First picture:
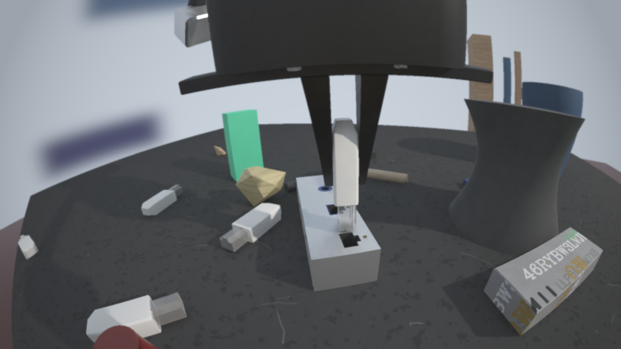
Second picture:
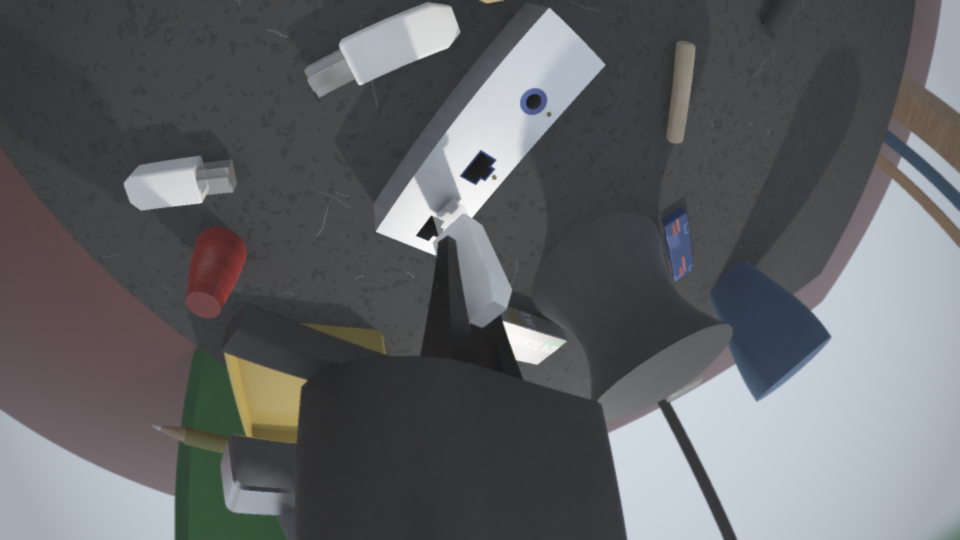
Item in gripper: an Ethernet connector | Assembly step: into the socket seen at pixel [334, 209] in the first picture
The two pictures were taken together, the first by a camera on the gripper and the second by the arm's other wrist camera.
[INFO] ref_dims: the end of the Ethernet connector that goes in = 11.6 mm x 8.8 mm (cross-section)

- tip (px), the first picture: [344, 224]
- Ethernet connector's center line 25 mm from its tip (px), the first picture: [344, 180]
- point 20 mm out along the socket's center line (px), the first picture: [333, 178]
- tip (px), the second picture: [448, 211]
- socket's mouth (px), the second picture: [478, 168]
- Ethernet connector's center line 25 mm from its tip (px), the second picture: [463, 251]
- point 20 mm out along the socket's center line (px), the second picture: [493, 195]
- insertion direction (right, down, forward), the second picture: [-0.26, -0.69, 0.68]
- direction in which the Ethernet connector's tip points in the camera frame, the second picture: [-0.27, -0.68, 0.68]
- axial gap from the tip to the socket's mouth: 1 mm
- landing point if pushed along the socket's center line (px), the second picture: [448, 209]
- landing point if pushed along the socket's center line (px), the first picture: [344, 227]

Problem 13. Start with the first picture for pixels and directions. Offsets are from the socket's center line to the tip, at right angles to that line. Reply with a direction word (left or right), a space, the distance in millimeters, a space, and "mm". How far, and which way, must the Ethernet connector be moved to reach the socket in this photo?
left 6 mm

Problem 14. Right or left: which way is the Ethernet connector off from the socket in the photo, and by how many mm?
Right, 6 mm

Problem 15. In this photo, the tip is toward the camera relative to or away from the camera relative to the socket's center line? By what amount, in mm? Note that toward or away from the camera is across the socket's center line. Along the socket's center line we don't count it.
21 mm toward

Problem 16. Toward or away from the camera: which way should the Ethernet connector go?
Away from the camera

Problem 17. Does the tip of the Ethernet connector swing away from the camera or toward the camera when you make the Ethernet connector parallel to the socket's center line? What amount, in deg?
1° away

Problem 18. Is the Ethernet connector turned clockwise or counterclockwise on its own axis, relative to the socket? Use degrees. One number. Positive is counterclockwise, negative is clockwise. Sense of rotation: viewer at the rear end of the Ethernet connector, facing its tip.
-9

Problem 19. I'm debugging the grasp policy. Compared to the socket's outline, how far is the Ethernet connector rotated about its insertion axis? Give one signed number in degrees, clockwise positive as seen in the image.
9°
